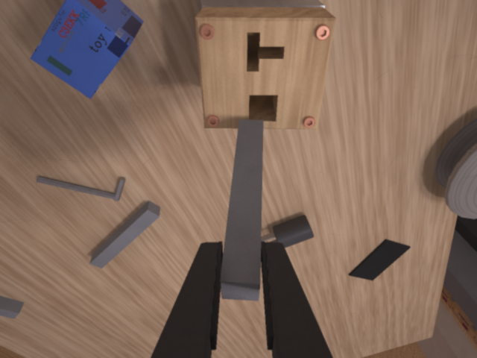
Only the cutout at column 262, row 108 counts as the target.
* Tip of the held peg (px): (251, 129)
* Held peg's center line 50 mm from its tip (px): (246, 197)
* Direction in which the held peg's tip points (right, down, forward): [0.06, -0.71, 0.70]
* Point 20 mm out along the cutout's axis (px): (264, 126)
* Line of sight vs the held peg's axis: 36°
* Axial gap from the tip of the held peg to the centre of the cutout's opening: 0.0023 m
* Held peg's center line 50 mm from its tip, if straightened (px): (250, 186)
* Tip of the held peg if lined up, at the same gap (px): (263, 110)
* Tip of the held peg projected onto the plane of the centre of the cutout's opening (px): (251, 127)

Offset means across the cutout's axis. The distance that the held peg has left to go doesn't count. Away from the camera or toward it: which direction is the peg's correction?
Toward the camera.

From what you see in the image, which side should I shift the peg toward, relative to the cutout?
The right

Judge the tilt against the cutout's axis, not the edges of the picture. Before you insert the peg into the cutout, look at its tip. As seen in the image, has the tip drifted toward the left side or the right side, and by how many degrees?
The right side, 2 degrees

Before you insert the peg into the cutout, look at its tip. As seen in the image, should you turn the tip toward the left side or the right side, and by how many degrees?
The left side, 2 degrees

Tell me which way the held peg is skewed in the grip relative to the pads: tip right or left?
Right

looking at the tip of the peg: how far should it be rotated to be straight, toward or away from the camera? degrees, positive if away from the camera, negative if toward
+7°

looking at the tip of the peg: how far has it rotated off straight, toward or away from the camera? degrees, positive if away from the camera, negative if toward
-7°

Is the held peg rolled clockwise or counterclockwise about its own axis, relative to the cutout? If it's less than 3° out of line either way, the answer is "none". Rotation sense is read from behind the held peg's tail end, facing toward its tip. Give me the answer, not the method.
none
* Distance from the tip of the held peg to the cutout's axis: 0.0130 m
